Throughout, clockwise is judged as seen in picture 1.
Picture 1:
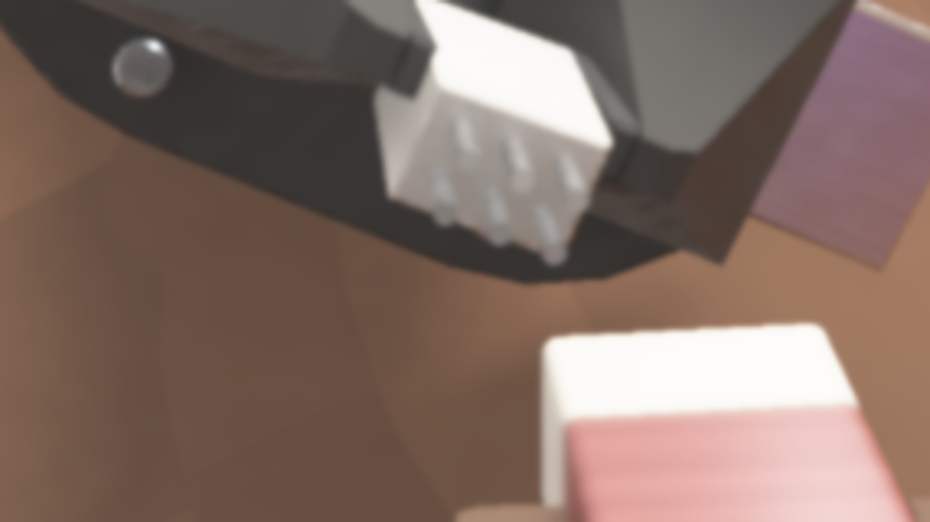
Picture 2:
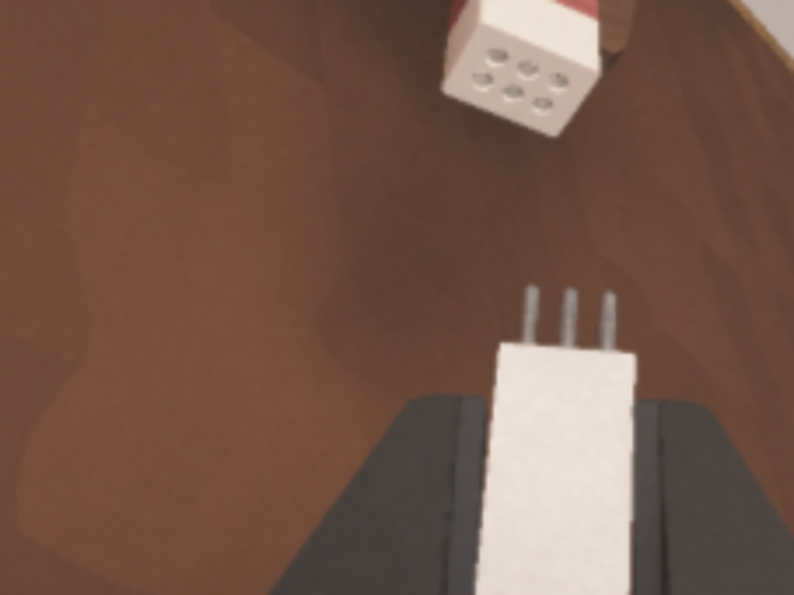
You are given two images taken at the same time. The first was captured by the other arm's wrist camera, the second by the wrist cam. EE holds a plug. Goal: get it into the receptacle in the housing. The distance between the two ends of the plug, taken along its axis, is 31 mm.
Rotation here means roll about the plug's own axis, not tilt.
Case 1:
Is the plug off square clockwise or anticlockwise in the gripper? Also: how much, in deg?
Anticlockwise, 3 deg
